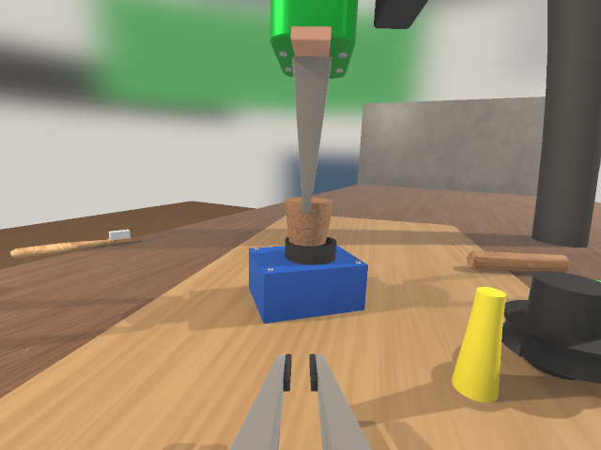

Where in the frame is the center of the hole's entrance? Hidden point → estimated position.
[310, 240]
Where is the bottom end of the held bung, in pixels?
[307, 241]
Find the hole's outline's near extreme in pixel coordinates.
[310, 246]
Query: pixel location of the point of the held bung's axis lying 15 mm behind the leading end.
[308, 221]
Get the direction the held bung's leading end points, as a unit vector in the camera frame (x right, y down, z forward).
[-0.03, 0.98, 0.21]
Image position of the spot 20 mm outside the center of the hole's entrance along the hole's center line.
[311, 214]
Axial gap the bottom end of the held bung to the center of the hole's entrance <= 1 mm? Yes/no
Yes
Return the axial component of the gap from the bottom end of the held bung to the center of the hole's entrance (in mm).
0.2 mm
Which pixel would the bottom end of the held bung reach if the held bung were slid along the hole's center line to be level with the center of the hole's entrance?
[307, 241]
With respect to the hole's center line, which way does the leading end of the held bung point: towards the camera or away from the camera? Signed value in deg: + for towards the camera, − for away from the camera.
0
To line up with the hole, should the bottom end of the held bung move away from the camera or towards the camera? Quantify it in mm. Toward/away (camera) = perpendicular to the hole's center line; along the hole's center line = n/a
Can't tell exactly from this view: somewhere between 4.0 mm towards and 9.0 mm away. A closer look or another angle would help.
